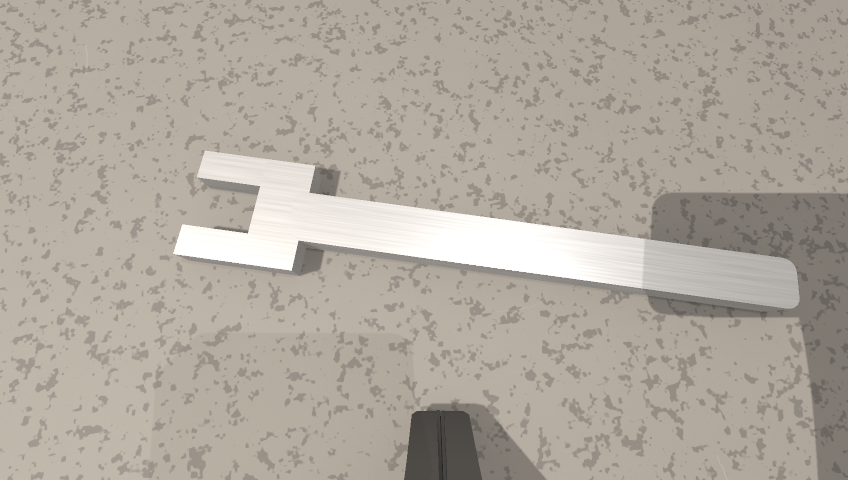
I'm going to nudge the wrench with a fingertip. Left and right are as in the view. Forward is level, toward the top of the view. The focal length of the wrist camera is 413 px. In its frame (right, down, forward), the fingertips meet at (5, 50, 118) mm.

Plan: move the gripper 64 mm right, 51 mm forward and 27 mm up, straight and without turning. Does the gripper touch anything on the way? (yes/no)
no

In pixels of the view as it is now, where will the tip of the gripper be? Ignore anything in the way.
(692, 219)

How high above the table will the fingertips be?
31 mm
